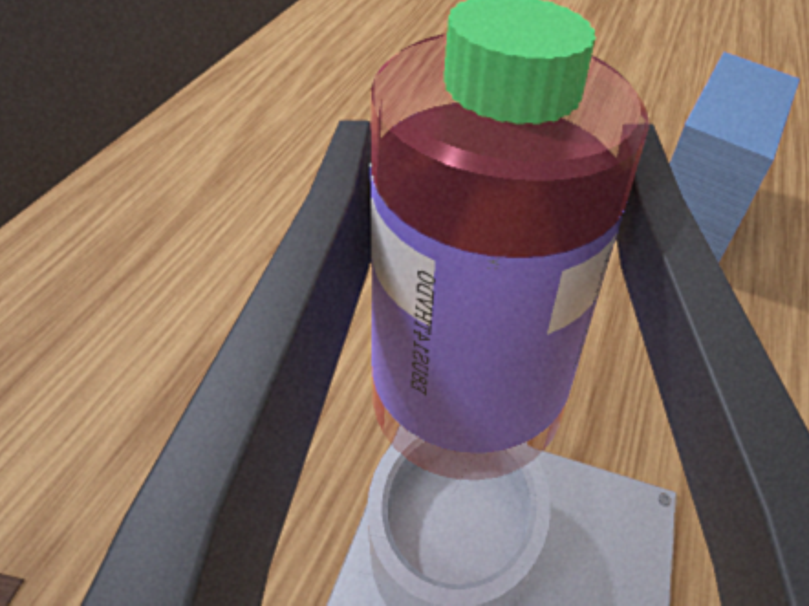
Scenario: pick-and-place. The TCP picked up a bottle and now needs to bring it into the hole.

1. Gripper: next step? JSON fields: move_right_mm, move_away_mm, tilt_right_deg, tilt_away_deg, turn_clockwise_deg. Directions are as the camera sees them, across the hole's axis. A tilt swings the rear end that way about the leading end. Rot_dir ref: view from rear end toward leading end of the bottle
{"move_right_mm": 2.8, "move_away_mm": 4.3, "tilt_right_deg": 1, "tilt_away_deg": -6, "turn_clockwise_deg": 0}
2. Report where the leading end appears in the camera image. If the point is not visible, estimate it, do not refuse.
[469, 390]
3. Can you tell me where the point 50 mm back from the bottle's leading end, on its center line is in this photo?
[489, 253]
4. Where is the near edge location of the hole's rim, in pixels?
[447, 581]
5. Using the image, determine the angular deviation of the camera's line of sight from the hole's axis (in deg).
20°
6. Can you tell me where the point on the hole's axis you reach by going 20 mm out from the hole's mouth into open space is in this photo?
[464, 476]
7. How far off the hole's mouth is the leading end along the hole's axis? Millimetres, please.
85 mm
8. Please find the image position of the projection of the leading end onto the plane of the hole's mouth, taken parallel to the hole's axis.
[450, 511]
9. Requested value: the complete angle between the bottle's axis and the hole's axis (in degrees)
6°
